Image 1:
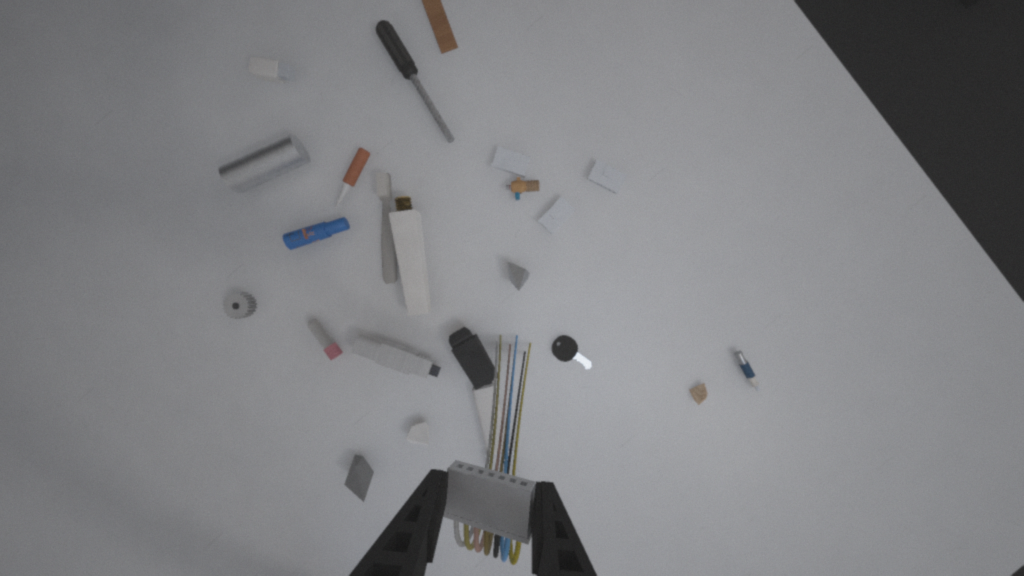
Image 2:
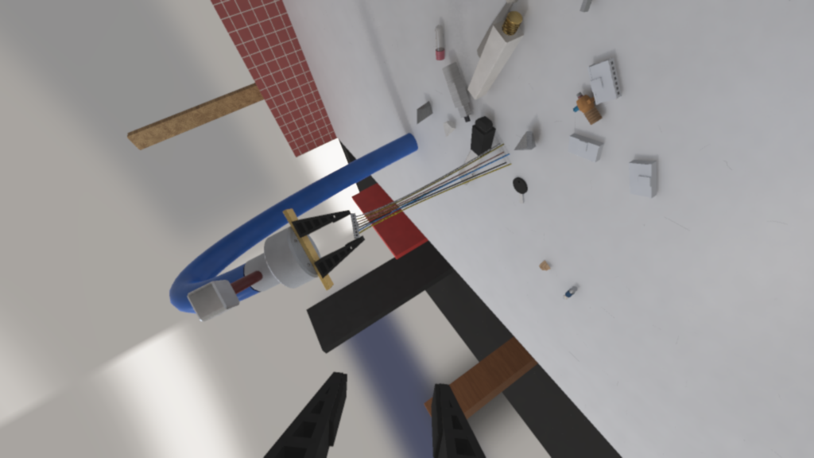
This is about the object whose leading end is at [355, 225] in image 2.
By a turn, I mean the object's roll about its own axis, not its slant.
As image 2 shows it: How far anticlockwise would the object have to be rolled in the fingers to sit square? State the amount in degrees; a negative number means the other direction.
18

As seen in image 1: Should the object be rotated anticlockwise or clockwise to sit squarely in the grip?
anticlockwise

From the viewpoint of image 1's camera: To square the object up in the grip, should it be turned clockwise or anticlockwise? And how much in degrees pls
anticlockwise, 18°
